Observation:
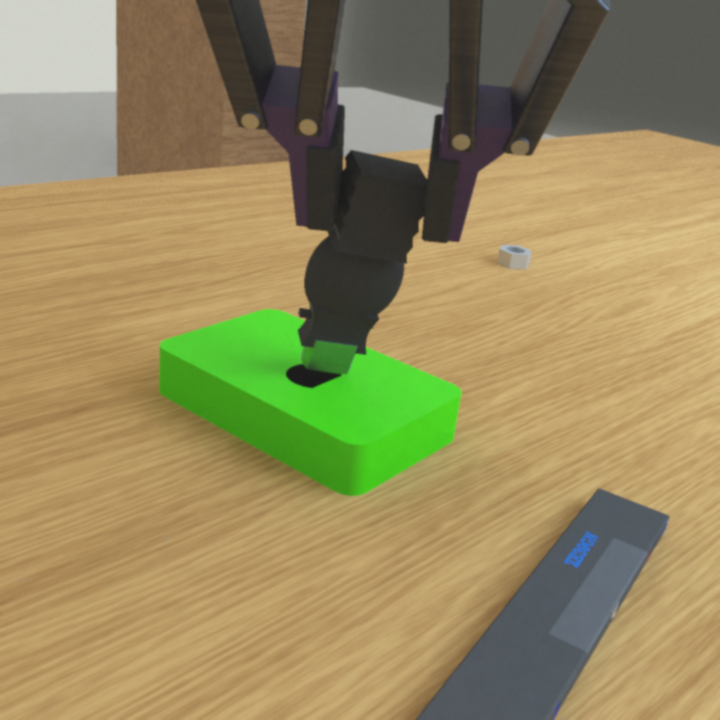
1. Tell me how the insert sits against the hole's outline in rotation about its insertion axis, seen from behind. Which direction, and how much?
Clockwise, 37 degrees
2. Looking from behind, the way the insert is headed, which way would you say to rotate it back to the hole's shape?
Counterclockwise.
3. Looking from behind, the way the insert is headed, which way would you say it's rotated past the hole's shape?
Clockwise.
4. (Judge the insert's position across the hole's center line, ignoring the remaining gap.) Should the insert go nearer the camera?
Yes
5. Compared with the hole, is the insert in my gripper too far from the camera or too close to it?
It's too far from the camera.
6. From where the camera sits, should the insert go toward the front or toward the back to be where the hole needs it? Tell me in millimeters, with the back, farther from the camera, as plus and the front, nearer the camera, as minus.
-2.0 mm
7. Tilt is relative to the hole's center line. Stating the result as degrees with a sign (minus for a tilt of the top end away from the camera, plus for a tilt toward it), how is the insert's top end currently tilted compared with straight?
+8°
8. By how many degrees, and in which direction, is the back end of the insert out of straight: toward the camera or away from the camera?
8°, toward the camera
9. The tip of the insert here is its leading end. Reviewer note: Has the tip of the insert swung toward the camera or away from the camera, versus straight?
The tip has swung 8° away from the camera.
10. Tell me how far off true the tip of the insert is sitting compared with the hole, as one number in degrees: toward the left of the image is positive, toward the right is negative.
11°
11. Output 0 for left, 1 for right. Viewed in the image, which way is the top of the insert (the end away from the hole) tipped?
1
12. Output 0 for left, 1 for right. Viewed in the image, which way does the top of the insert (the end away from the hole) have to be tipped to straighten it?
0
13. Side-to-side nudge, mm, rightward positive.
-3.1 mm
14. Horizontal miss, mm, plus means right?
3.1 mm
